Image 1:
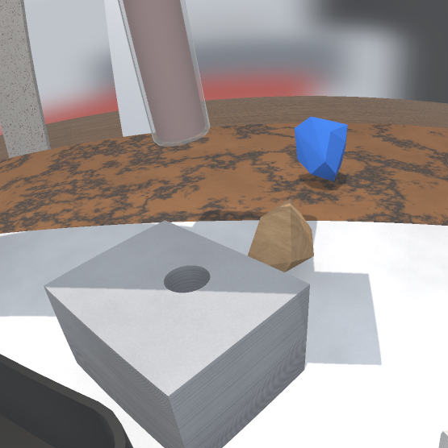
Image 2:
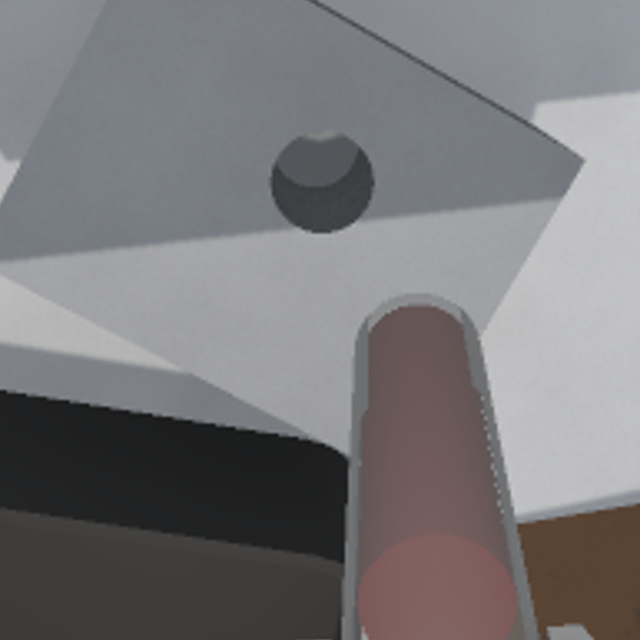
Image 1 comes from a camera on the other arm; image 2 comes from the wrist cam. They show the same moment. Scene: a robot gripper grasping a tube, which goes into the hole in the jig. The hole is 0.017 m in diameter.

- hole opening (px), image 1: (186, 278)
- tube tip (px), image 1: (182, 135)
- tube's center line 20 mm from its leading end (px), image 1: (165, 65)
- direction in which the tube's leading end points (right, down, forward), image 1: [0.13, 0.70, 0.70]
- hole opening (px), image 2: (322, 182)
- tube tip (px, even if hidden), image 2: (417, 349)
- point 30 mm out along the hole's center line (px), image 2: (330, 221)
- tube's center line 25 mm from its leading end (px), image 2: (424, 449)
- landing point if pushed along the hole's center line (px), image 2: (380, 244)
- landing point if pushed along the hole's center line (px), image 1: (203, 298)

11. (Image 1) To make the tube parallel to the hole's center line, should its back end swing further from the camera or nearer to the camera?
further

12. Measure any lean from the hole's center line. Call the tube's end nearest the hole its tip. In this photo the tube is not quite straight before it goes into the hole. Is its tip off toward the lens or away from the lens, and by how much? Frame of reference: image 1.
Away from the lens, 3.6°

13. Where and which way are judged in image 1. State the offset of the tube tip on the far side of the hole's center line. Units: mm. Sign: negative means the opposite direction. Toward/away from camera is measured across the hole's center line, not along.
-13.4

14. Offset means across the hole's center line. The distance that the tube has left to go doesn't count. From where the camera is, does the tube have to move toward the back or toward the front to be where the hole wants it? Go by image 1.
back

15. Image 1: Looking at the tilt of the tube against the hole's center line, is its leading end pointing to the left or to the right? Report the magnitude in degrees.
6.5° right

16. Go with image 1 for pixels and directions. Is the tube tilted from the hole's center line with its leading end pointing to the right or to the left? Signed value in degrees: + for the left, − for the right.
-6.5

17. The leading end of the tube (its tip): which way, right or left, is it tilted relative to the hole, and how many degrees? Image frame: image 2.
Right, 4.5°

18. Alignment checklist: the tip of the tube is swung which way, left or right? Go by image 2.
right
